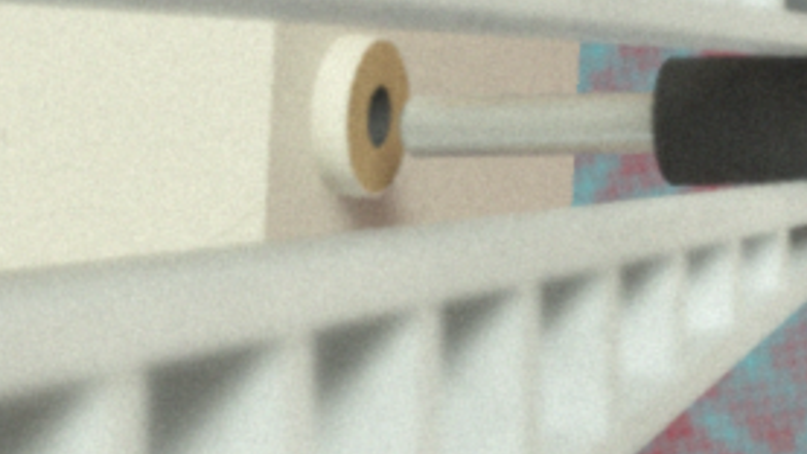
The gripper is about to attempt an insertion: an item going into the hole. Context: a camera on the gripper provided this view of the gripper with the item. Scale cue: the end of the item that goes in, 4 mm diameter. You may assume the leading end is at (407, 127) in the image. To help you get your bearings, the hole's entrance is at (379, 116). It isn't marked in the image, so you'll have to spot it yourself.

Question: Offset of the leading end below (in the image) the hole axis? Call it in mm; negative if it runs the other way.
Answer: 0.6
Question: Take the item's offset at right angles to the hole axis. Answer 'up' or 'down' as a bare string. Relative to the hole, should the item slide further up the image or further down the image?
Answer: up
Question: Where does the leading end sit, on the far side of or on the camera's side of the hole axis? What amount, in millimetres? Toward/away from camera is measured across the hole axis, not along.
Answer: camera's side, 2.3 mm
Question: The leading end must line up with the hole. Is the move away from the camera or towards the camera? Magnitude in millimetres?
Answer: away, 2.3 mm
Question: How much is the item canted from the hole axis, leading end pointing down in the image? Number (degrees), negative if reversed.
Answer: 4
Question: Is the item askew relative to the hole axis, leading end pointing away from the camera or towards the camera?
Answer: away
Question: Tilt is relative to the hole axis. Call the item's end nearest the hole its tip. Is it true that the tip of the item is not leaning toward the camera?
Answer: Yes
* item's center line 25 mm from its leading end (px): (779, 119)
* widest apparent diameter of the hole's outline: 64 px
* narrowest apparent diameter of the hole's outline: 26 px
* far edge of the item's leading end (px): (417, 127)
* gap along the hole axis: 2.9 mm
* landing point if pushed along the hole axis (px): (364, 125)
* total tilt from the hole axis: 6°
